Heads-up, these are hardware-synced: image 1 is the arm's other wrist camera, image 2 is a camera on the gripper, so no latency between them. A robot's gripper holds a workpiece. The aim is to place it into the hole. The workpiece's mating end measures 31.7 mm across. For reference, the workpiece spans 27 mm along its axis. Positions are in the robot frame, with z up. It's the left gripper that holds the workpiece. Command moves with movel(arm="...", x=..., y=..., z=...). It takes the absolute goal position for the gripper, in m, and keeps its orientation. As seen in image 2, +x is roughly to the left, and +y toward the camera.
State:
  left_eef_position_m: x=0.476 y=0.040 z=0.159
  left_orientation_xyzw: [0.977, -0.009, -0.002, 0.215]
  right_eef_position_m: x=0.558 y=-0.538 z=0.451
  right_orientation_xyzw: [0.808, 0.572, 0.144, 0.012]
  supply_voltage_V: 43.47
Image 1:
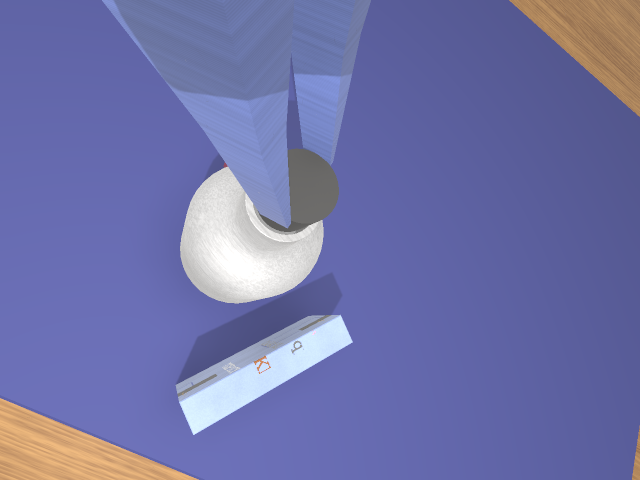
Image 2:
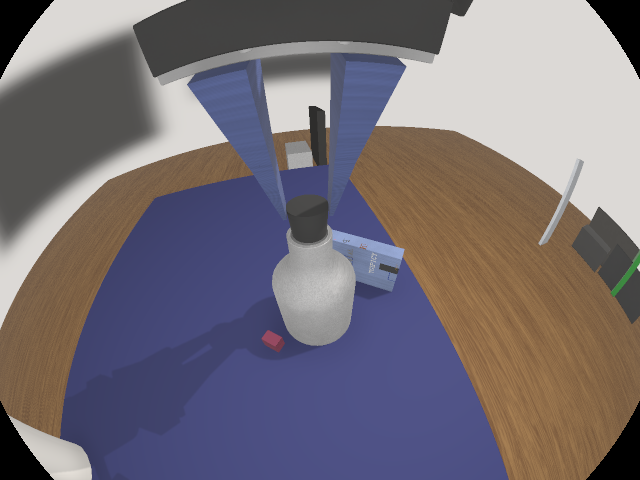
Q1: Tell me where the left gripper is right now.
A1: x=0.476 y=0.040 z=0.159
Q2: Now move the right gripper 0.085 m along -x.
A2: movel(arm="right", x=0.473, y=-0.538, z=0.451)
